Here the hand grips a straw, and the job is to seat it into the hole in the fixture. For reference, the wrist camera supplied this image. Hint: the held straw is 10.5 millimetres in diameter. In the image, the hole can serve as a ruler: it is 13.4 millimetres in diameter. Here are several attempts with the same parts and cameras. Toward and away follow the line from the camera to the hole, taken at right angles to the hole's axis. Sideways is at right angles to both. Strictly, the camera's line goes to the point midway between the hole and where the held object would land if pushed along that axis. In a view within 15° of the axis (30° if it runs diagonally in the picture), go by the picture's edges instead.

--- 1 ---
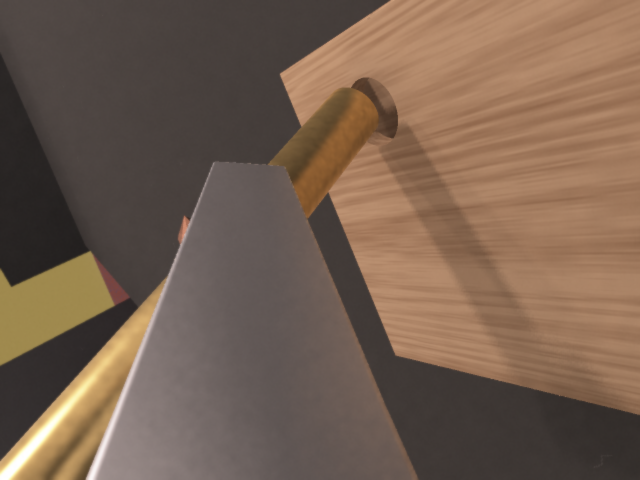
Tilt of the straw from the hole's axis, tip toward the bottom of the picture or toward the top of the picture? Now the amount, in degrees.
19.1 deg up

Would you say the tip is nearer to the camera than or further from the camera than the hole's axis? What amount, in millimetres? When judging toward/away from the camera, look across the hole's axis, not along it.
1.2 mm nearer
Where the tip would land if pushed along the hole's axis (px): (372, 104)
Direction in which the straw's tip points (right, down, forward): [0.50, -0.70, 0.51]

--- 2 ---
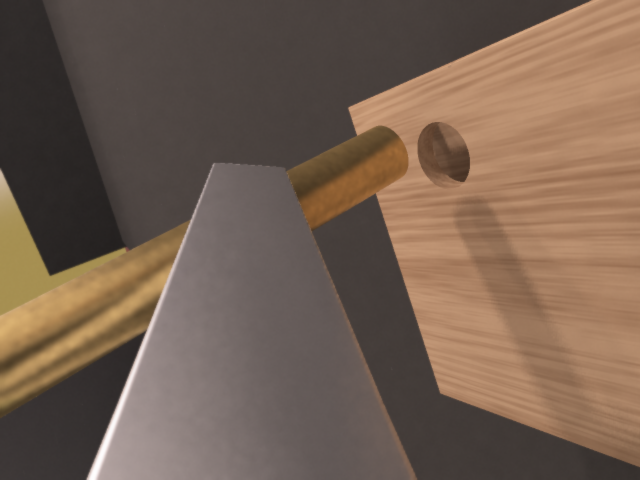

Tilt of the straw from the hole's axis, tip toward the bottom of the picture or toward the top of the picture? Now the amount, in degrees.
6.0 deg up

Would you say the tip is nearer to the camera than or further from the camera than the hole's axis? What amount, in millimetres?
0.6 mm further
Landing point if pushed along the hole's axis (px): (432, 135)
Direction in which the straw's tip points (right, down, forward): [0.74, -0.46, 0.48]

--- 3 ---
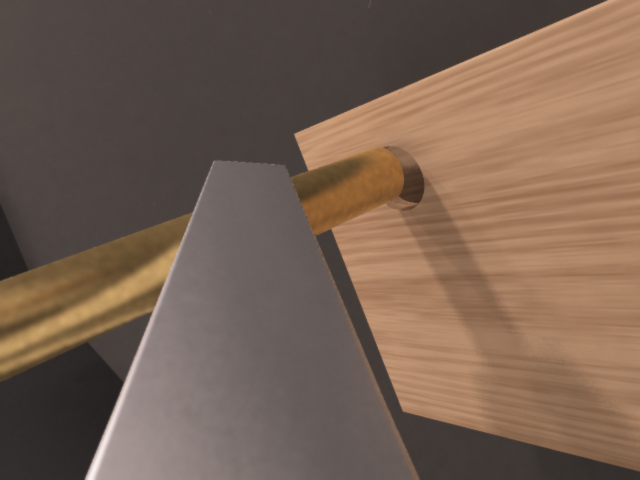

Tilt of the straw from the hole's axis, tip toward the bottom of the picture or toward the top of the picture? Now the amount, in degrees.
3.9 deg down

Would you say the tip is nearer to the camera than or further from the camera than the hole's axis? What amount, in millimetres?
1.6 mm nearer
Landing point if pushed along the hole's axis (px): (396, 167)
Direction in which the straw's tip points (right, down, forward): [0.74, -0.35, 0.58]

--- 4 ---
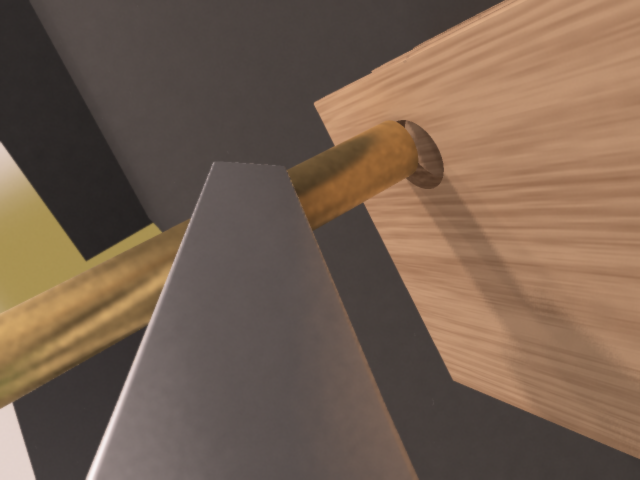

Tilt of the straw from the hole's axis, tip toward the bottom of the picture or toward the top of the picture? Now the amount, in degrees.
3.8 deg down

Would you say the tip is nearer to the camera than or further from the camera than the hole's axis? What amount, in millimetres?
1.1 mm further
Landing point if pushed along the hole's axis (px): (403, 144)
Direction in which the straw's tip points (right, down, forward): [0.80, -0.47, 0.38]

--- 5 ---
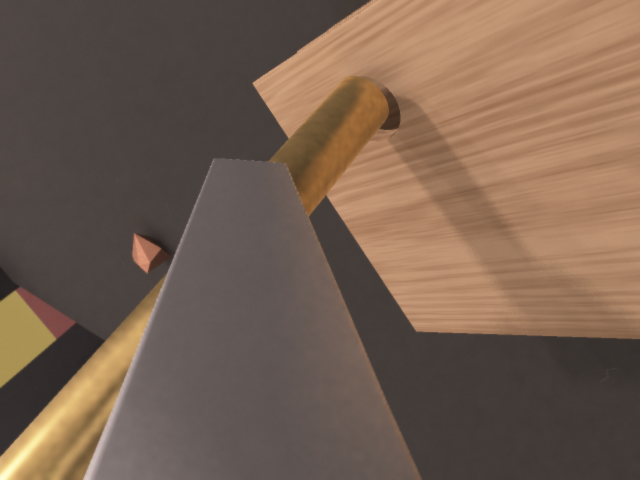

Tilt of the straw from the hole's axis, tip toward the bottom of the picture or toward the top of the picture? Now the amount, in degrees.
5.5 deg up

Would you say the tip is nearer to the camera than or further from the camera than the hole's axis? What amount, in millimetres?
4.2 mm nearer
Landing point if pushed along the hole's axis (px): (374, 90)
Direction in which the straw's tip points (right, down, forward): [0.56, -0.72, 0.41]

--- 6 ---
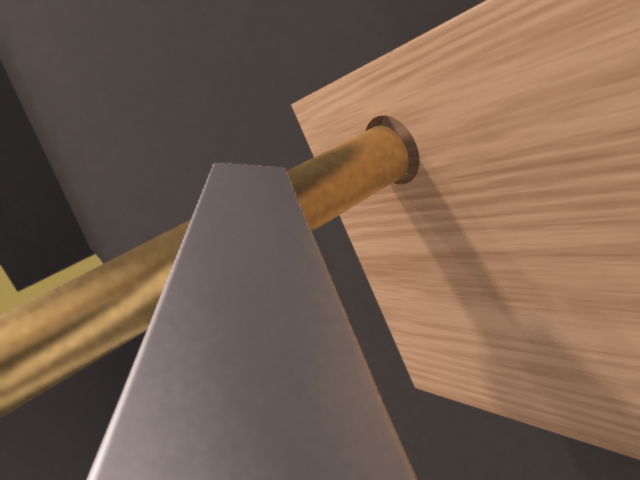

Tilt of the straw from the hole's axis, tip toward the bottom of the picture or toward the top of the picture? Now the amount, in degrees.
0.0 deg

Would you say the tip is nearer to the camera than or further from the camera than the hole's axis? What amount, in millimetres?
0.0 mm
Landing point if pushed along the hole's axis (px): (390, 150)
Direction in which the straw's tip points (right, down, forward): [0.74, -0.46, 0.48]

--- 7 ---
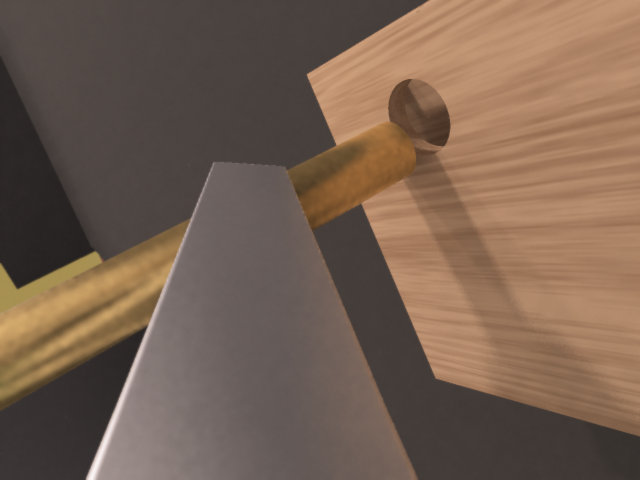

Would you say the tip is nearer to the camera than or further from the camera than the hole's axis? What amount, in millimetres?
5.5 mm further
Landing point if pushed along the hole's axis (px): (405, 144)
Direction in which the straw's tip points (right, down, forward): [0.79, -0.46, 0.40]

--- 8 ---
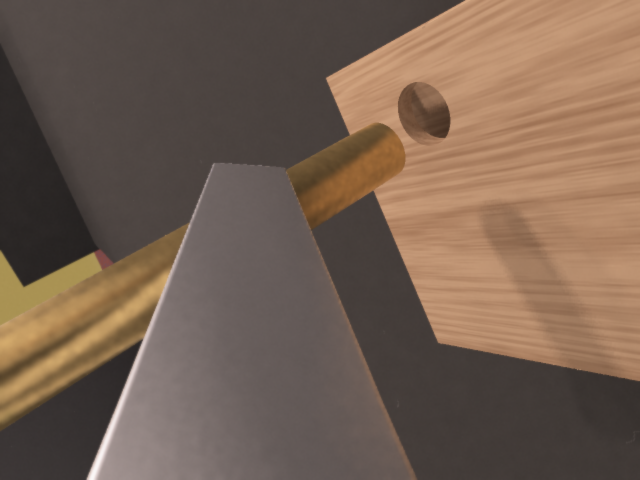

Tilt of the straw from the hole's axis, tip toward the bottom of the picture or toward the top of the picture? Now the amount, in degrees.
1.1 deg up

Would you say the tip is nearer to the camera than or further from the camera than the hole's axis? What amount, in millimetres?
2.9 mm nearer
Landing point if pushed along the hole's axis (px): (437, 119)
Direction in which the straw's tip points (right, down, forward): [0.72, -0.48, 0.50]
